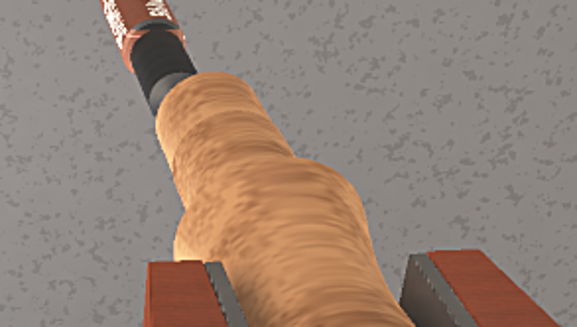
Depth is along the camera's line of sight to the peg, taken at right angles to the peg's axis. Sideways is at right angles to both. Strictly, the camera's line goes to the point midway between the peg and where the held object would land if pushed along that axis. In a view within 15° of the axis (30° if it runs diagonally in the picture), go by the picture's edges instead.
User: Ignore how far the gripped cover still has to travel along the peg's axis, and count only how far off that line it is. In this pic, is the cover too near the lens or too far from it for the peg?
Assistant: Too near
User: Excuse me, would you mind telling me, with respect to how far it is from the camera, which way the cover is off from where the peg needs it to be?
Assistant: Too near the camera
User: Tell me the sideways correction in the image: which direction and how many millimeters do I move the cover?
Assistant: Left, 2.6 mm
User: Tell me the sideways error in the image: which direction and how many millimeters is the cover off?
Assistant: Right, 2.6 mm
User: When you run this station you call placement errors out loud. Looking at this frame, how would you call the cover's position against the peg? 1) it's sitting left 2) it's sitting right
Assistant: 2
